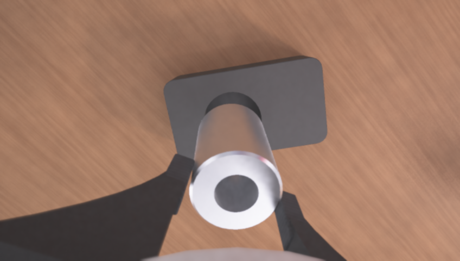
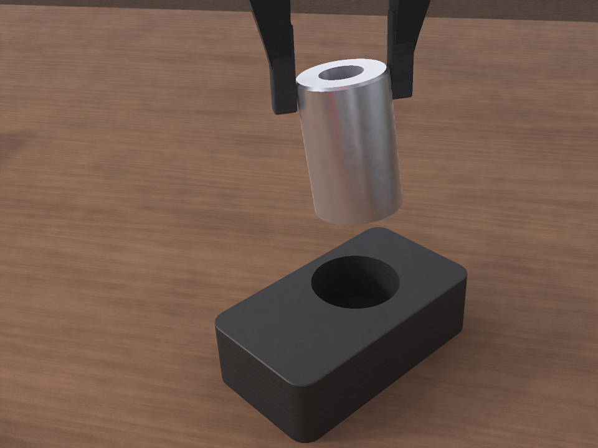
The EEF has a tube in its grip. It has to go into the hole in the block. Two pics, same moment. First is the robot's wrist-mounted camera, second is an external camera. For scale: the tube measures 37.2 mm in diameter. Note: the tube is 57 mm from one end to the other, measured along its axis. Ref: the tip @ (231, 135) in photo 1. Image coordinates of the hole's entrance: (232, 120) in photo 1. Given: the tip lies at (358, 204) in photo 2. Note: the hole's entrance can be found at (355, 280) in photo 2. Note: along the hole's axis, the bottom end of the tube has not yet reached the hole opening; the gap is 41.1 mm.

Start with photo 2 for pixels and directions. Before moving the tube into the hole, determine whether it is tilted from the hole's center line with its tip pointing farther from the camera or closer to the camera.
closer
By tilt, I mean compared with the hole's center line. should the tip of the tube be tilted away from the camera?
yes
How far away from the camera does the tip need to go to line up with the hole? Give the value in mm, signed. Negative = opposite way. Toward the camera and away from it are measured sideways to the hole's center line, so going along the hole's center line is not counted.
+1.0
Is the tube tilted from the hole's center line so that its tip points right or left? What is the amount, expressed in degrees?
right, 6 deg
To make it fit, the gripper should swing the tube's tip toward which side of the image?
Left
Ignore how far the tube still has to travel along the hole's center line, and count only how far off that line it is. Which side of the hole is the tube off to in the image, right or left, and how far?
Right, 1.7 mm
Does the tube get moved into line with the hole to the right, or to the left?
left
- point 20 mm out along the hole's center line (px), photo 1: (232, 128)
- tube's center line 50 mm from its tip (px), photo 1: (235, 184)
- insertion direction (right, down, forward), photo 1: [0.00, -0.29, 0.96]
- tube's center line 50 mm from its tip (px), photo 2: (343, 90)
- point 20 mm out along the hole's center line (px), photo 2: (354, 244)
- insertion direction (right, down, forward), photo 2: [0.05, 0.85, 0.53]
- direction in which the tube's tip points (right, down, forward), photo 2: [0.15, 0.88, 0.45]
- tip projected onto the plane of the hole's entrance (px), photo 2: (359, 282)
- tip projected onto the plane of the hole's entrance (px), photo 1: (231, 118)
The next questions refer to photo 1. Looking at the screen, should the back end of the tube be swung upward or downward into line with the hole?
upward
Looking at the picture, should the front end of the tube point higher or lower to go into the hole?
lower
